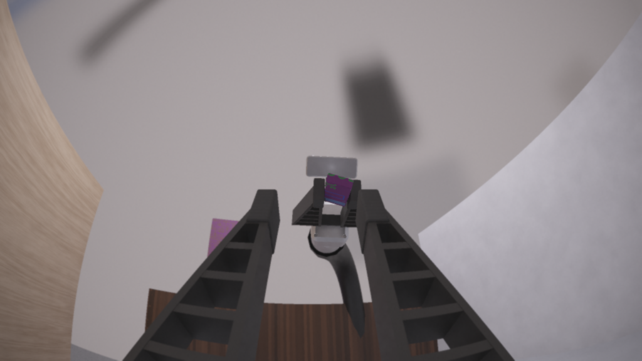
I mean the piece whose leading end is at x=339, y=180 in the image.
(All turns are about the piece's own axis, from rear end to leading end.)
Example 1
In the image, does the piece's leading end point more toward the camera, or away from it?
toward

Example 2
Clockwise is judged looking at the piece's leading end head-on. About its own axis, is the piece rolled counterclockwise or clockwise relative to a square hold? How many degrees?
clockwise, 15 degrees
